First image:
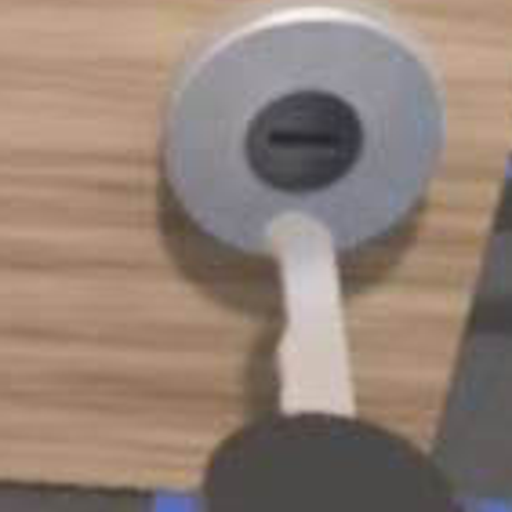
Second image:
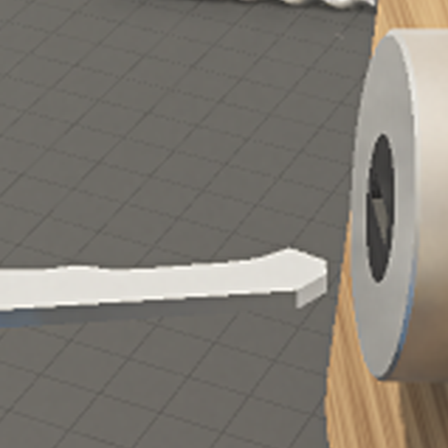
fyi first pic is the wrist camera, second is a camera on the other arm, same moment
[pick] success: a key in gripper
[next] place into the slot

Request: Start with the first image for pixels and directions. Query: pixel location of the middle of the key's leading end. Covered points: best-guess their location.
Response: [293, 219]
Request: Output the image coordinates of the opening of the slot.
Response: [303, 142]
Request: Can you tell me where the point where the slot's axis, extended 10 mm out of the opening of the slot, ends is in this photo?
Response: [313, 189]
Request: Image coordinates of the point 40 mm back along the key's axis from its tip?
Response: [321, 475]
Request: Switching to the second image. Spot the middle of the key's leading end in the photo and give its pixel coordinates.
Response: [325, 276]
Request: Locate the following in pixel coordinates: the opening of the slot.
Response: [380, 208]
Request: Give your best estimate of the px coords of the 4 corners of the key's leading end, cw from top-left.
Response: [324, 260], [327, 273], [326, 291], [324, 279]
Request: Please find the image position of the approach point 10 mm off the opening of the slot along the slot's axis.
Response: [269, 209]
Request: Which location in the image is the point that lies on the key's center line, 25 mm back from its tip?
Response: [57, 293]
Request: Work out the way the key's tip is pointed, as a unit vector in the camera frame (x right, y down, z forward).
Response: [1.00, -0.05, -0.08]
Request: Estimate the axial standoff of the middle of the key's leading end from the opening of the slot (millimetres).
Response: 4.1 mm
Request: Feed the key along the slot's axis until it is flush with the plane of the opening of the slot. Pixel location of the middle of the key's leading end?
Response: [369, 276]
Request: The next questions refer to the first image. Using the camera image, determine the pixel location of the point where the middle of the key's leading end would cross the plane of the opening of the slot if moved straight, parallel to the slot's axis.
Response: [289, 199]
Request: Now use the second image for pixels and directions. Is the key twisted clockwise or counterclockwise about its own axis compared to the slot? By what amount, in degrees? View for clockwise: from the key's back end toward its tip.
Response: counterclockwise, 2°
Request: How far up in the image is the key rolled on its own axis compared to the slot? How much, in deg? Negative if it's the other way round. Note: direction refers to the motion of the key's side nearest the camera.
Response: 2
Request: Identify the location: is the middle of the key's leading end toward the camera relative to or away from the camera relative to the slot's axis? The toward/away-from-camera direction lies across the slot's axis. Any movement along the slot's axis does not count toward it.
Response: away
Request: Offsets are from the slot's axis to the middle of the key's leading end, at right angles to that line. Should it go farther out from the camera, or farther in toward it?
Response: Farther in toward the camera, 4.4 mm.
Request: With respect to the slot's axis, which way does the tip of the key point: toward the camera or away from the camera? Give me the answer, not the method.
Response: toward
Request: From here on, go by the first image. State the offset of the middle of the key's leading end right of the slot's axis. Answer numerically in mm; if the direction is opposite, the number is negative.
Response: -2.7
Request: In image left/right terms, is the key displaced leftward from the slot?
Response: Yes
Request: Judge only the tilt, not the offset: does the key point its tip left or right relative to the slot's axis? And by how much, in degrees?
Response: right, 3°
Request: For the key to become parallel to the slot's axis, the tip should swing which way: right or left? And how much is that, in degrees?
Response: left, 3°
